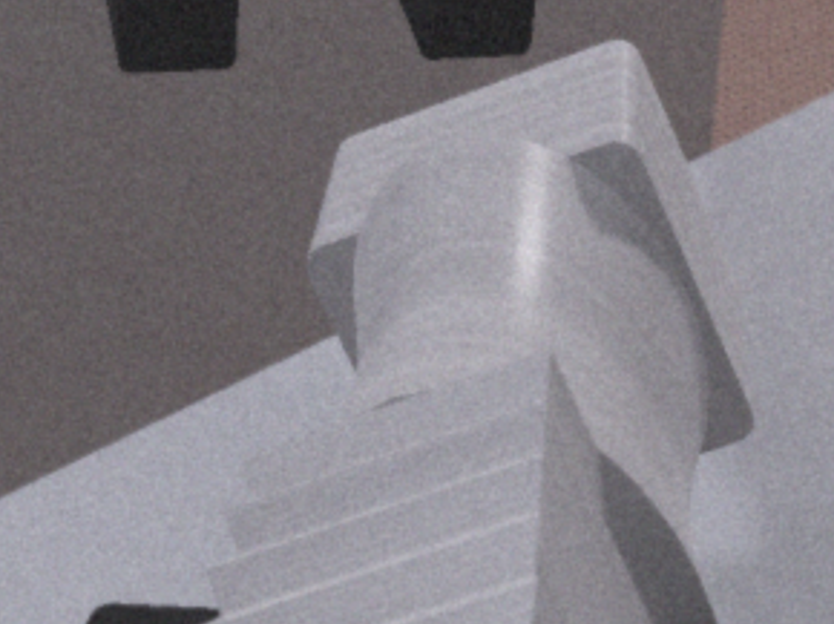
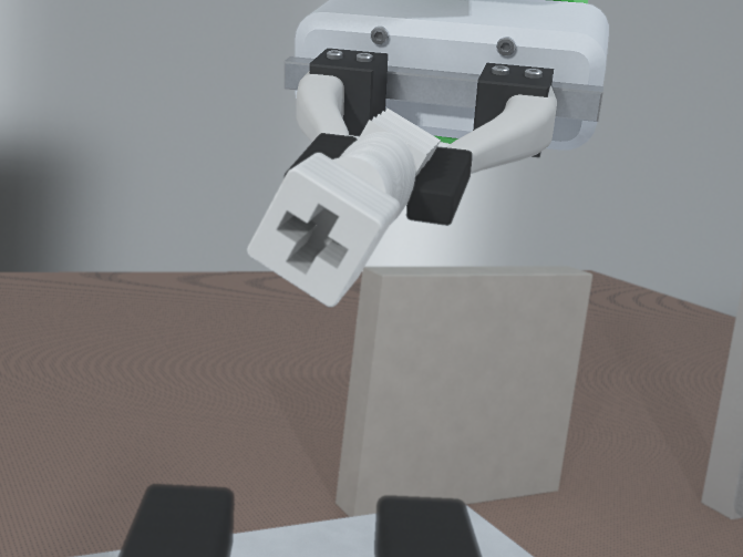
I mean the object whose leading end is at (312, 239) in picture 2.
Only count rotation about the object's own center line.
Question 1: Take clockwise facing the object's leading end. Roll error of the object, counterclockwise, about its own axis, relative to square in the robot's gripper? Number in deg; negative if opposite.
-24.8
